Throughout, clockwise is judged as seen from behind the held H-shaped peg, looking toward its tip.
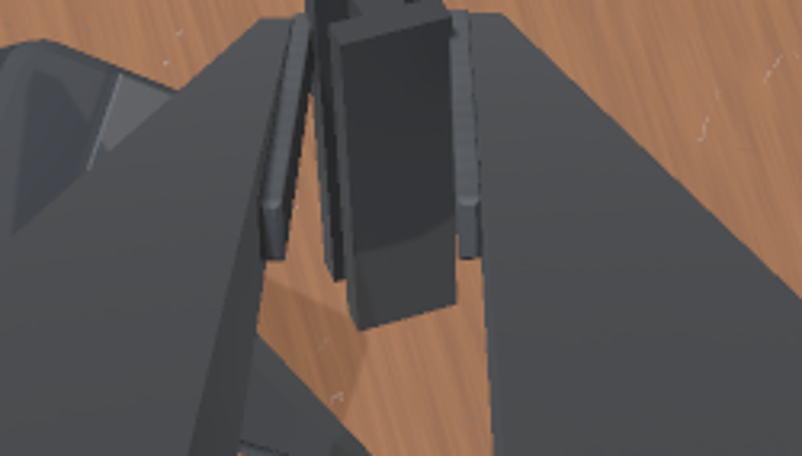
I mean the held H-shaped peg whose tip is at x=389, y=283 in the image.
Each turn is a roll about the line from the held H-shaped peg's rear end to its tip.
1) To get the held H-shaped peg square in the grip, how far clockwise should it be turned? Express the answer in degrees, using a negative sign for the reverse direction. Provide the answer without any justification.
20.4
